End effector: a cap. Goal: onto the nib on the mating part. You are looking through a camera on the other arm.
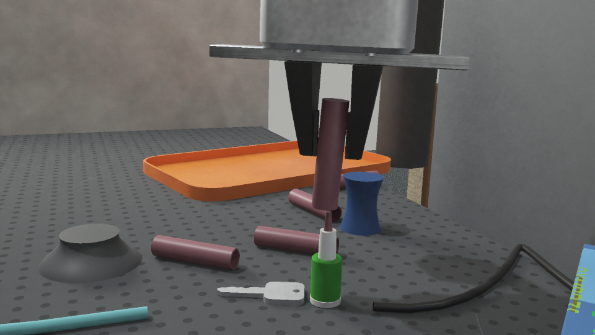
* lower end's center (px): (324, 206)
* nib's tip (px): (328, 211)
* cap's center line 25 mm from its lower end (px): (329, 160)
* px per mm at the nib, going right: 1.9
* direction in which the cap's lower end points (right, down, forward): [-0.09, 0.97, 0.24]
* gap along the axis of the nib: 3.3 mm
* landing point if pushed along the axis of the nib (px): (324, 212)
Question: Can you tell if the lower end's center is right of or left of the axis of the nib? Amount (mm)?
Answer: 2.5 mm left
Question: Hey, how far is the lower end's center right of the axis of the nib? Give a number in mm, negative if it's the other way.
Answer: -2.5
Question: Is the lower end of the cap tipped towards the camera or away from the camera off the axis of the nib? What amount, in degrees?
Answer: 1° away
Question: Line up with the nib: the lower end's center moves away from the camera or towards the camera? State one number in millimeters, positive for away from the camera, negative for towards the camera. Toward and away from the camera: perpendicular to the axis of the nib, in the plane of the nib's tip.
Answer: 1.6
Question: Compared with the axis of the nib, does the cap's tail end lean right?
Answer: yes
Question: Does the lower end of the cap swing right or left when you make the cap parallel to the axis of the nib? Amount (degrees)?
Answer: 4° right
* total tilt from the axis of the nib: 4°
